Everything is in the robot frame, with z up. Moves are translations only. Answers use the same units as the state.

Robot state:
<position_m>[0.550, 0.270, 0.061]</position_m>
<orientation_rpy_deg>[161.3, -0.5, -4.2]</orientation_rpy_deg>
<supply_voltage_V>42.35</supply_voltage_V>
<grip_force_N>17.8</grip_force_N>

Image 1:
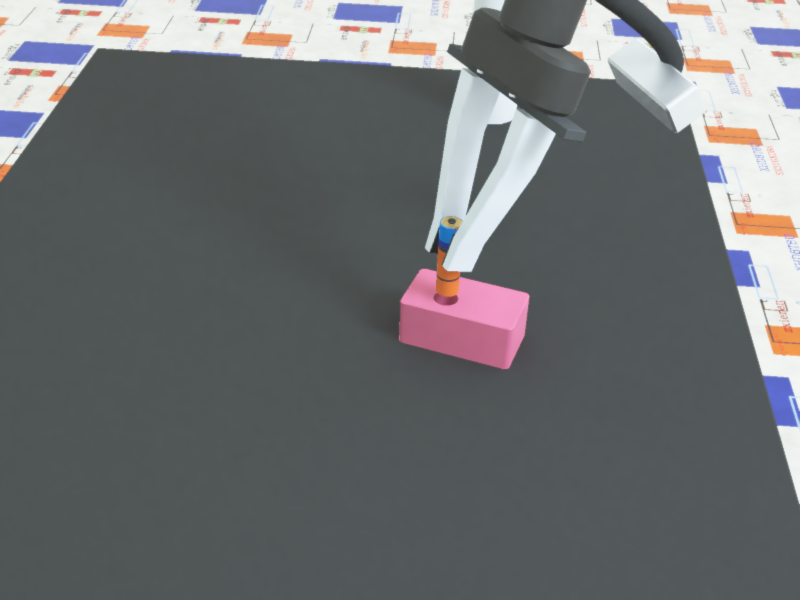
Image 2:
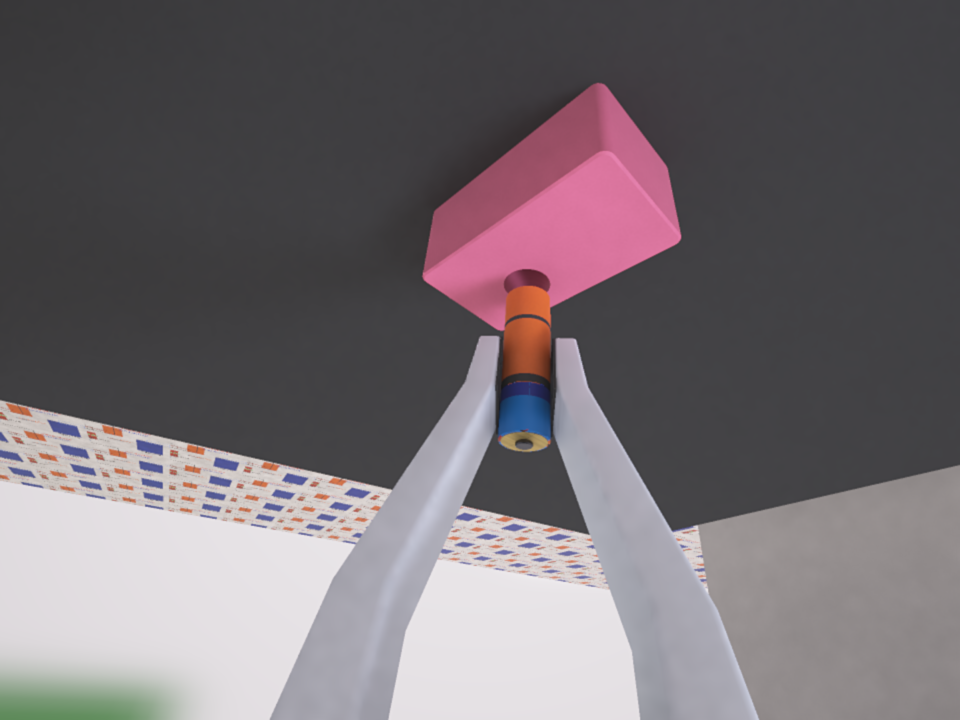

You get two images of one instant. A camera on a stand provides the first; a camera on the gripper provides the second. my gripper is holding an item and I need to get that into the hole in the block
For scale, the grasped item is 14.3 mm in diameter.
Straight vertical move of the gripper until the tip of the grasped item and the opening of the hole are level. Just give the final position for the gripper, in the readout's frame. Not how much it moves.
[0.550, 0.270, 0.055]
